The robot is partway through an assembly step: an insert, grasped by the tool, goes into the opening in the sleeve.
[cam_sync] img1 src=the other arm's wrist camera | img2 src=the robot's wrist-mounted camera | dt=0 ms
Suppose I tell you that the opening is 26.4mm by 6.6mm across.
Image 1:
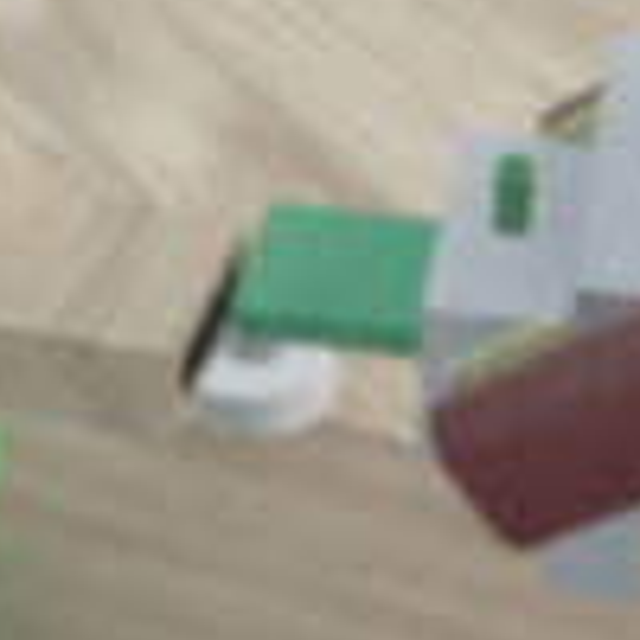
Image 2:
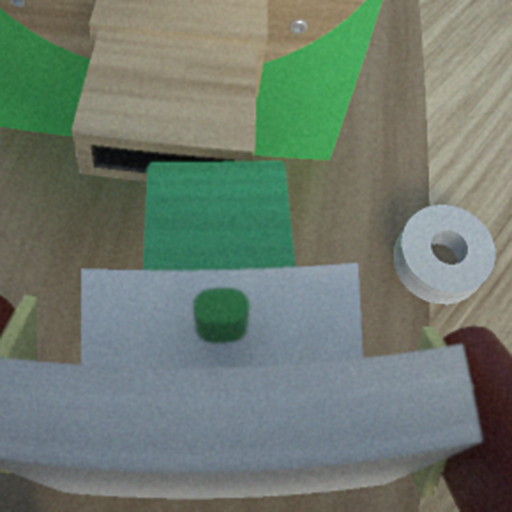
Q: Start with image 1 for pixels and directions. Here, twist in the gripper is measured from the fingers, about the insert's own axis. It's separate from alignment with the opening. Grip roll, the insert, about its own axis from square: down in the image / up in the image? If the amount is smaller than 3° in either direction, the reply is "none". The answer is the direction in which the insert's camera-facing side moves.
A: down
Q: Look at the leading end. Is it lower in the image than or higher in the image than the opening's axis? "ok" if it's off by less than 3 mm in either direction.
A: higher
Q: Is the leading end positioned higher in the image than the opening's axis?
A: yes
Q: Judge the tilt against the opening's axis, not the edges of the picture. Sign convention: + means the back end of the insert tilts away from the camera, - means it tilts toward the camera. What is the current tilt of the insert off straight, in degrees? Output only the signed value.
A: +4.0
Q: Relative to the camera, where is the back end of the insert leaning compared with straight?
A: Away from the camera
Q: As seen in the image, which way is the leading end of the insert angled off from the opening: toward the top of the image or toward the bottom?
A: bottom
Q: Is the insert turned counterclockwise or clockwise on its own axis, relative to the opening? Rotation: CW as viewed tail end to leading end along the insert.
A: counterclockwise
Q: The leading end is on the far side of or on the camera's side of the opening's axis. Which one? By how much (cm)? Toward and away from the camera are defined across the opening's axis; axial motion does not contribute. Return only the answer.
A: far side, 0.64 cm
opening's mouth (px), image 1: (211, 326)
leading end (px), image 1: (250, 266)
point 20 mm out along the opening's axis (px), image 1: (352, 349)
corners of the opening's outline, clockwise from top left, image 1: (238, 255), (238, 293), (182, 401), (181, 361)
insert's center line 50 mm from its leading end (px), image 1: (613, 308)
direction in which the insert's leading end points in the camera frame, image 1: [-0.96, -0.11, 0.26]
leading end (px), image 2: (216, 169)
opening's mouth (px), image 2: (162, 164)
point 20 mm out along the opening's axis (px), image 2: (149, 255)
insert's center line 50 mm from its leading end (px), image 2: (224, 437)
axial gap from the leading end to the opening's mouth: 0.26 cm
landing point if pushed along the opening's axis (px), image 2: (217, 158)
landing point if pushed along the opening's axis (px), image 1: (232, 264)
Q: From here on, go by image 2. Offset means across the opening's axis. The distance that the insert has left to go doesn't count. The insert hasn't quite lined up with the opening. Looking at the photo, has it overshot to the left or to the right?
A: It has overshot to the right.
